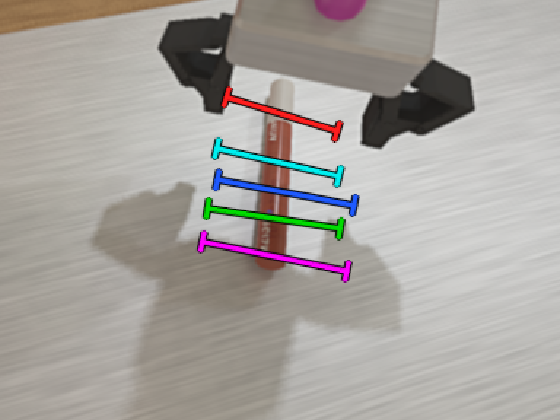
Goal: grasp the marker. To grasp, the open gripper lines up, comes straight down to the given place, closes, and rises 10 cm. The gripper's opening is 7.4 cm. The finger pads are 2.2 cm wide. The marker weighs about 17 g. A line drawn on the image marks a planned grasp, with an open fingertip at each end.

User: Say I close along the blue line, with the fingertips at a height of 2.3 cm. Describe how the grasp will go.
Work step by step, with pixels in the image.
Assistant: Open fingertips: (217, 179) and (353, 205)
Way in: clear.
Between the pads: nothing. They close 0.7 cm short of it.
Answer: The fingers miss it, and close on air.
